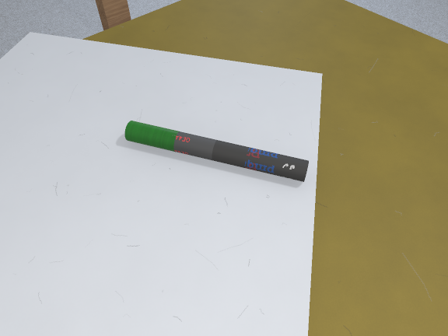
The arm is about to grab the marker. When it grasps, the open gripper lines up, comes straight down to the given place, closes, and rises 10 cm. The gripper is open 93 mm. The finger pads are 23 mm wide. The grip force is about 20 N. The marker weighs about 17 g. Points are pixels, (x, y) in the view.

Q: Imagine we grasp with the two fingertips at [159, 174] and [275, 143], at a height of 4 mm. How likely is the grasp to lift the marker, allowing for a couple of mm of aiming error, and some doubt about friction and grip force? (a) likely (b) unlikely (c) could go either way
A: a
